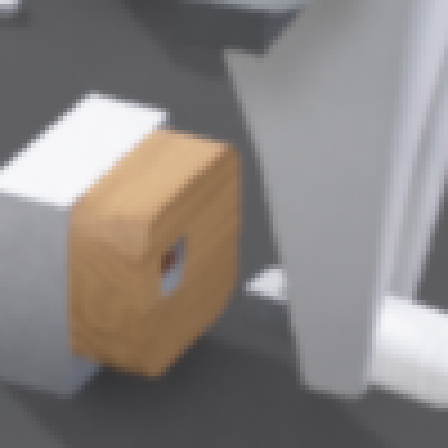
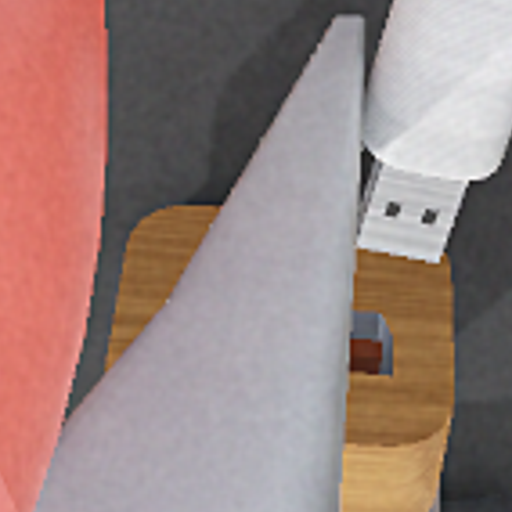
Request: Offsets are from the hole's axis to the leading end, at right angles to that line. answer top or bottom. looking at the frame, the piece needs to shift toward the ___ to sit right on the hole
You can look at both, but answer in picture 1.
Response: top
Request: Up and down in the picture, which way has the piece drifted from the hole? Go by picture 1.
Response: Down
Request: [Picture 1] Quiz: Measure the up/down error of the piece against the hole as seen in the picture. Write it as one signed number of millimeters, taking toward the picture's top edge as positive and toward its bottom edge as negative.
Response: -1 mm
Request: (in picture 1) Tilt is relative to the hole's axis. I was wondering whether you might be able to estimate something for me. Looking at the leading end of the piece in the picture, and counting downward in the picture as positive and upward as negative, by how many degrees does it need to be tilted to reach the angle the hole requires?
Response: +4°
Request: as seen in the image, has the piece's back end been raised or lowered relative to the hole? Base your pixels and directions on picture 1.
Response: it's been lowered.
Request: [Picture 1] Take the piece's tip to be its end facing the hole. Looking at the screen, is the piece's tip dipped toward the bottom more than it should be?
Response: No
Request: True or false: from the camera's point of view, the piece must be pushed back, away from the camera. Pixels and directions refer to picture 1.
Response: True
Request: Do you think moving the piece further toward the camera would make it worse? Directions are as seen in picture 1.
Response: Yes
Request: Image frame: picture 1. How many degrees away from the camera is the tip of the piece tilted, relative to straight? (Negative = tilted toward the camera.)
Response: 6°
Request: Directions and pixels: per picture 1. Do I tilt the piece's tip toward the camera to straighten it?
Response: Yes.
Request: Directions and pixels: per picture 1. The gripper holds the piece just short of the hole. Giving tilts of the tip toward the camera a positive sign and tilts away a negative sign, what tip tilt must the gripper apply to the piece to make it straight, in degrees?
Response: +6°
